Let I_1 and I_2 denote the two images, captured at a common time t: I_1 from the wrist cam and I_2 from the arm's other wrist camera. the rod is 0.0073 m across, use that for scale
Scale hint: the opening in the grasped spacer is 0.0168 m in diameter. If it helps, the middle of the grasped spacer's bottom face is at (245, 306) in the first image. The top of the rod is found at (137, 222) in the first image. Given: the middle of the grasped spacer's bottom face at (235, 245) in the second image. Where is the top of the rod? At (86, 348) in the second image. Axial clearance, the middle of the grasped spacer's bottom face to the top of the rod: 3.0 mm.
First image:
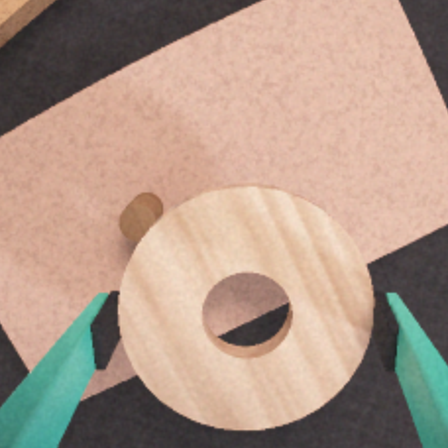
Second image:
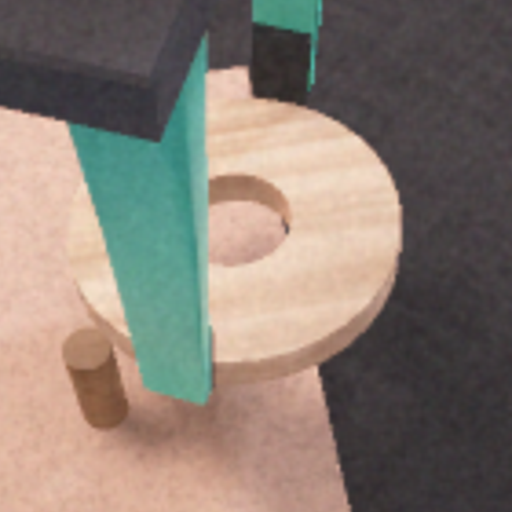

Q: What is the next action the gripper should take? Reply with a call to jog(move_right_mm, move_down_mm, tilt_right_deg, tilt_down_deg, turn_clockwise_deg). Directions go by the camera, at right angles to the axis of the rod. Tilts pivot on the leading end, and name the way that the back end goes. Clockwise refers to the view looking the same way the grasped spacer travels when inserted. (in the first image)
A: jog(-20.6, -16.2, 0, 0, 0)
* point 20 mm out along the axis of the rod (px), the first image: (122, 244)
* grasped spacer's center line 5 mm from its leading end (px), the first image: (246, 314)
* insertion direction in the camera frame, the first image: [-0.08, -0.25, 0.97]
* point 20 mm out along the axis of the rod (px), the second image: (61, 264)
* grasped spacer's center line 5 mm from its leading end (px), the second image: (233, 223)
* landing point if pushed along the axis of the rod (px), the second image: (236, 257)
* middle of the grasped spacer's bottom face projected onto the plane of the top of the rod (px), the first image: (245, 301)
